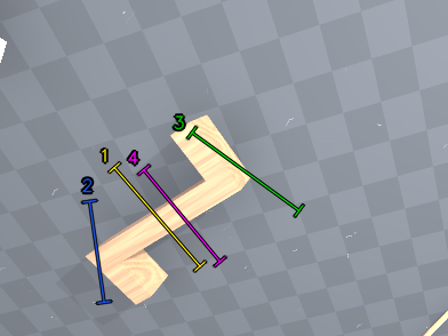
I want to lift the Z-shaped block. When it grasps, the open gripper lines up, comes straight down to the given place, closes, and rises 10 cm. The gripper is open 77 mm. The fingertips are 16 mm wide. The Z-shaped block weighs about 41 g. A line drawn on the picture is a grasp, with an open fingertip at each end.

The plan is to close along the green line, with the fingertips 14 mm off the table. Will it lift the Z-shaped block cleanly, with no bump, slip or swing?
No.
